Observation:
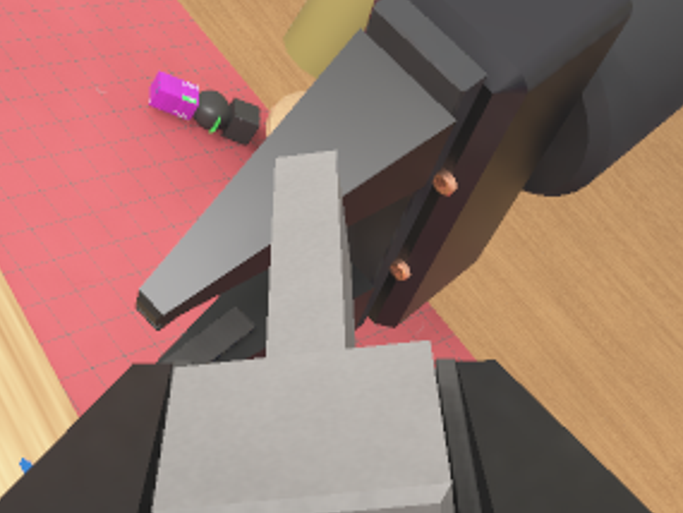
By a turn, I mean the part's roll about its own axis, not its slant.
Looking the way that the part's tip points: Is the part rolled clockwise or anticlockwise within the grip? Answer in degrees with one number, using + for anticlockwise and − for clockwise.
7
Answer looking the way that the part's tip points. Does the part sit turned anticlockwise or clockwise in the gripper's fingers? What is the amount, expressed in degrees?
7° anticlockwise
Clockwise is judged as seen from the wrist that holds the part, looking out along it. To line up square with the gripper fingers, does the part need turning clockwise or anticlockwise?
Clockwise
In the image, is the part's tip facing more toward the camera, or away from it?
Away
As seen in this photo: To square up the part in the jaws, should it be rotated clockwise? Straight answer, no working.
Yes
